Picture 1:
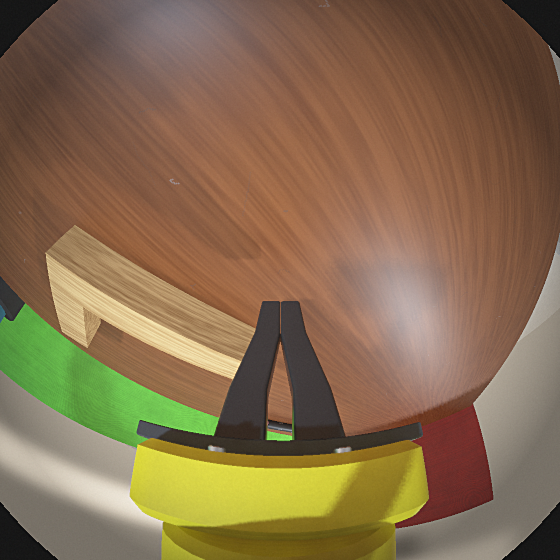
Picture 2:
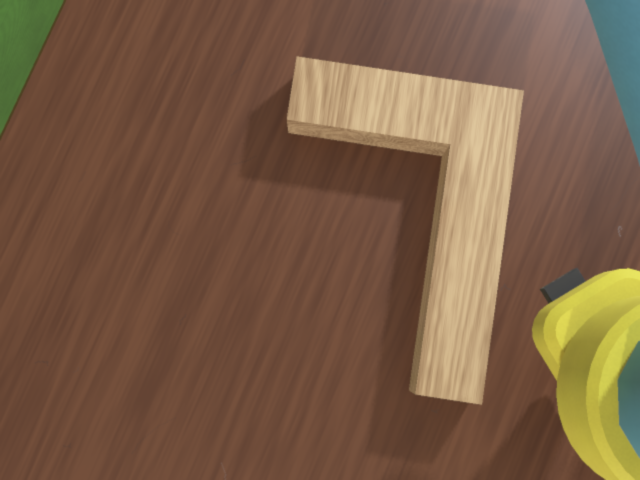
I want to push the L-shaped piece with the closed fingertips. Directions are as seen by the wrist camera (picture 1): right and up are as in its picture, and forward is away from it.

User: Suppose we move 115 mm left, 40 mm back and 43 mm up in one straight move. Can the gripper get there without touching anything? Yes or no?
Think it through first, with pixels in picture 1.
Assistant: Path of the gripper's tip: (280, 307) to (54, 222)
Height above the table: 18 mm to 20 mm
Nothing is in the way.
Answer: Yes
